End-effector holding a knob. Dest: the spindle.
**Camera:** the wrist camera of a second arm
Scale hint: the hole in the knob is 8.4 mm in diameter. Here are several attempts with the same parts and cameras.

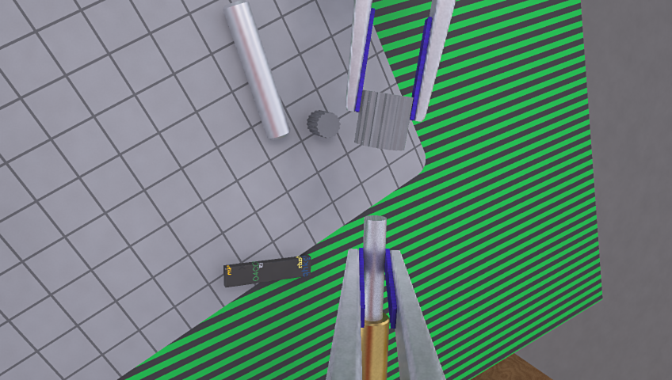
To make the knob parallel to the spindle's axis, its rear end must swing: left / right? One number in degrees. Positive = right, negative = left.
-7
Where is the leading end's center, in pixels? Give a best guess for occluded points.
[379, 145]
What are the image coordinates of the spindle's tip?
[375, 218]
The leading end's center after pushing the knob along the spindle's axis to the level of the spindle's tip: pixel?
[376, 209]

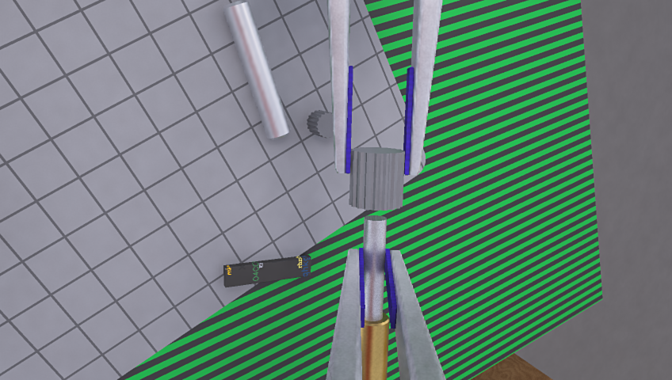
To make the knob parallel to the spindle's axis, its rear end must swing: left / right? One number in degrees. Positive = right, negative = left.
0
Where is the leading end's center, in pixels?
[375, 204]
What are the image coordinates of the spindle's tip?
[375, 218]
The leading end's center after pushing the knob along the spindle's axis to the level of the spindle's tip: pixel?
[375, 218]

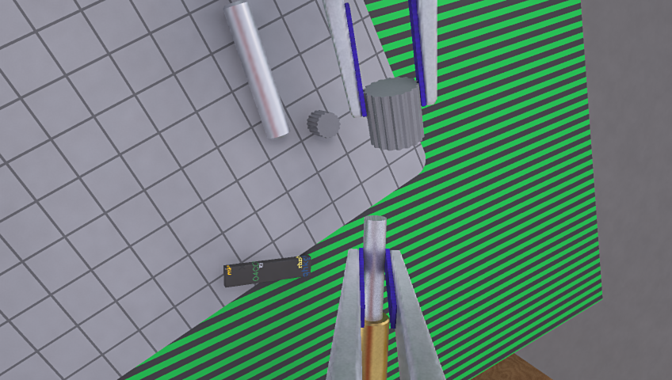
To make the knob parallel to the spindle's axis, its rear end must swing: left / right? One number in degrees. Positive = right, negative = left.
9
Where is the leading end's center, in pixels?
[397, 138]
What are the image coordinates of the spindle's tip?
[375, 218]
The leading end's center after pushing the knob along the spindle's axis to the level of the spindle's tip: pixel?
[393, 215]

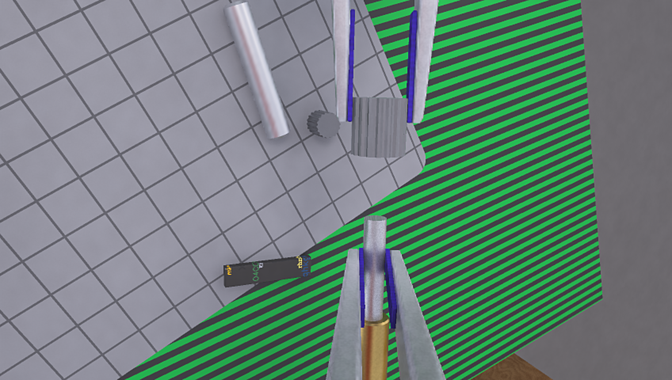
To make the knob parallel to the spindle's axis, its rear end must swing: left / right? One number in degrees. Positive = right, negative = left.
0
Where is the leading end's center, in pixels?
[377, 154]
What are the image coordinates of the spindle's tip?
[375, 218]
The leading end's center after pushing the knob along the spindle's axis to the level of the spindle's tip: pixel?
[375, 218]

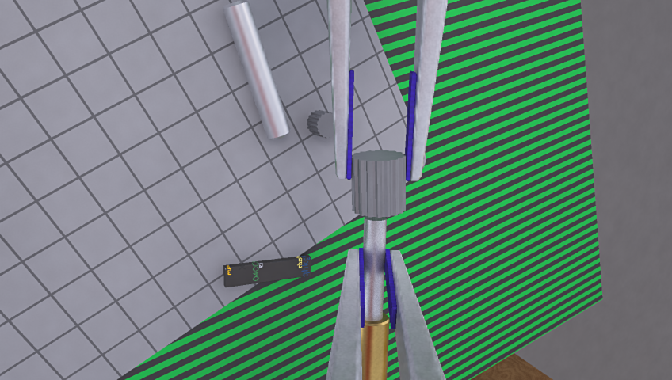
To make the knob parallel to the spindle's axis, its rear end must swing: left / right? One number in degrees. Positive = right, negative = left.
3
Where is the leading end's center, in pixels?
[378, 209]
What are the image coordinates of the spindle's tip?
[375, 218]
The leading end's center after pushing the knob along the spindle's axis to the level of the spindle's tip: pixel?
[378, 218]

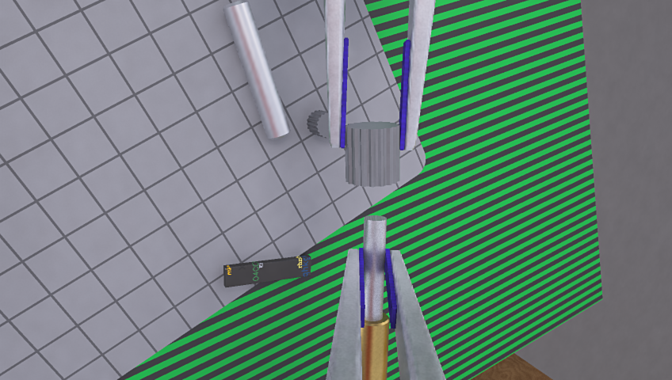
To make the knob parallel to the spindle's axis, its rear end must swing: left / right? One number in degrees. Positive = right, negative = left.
3
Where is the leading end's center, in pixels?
[372, 180]
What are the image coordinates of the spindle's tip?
[375, 218]
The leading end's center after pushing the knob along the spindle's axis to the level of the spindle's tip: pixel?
[371, 217]

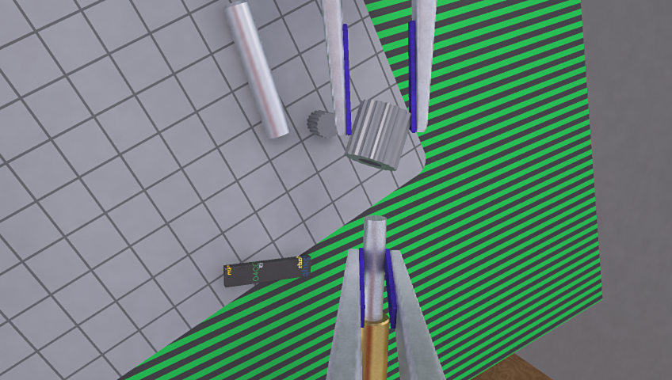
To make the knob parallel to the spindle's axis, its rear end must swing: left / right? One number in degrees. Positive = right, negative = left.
-15
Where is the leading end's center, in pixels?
[370, 162]
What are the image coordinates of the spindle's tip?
[375, 218]
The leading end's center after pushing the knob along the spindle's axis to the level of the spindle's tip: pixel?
[368, 219]

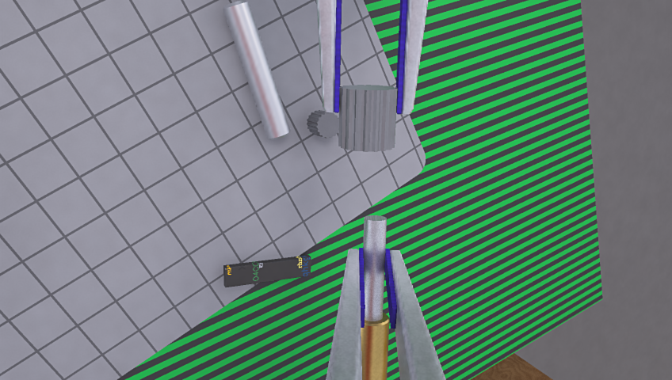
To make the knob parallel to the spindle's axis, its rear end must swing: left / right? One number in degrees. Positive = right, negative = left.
0
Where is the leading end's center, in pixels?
[366, 145]
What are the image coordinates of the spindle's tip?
[375, 218]
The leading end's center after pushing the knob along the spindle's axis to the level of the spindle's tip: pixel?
[363, 221]
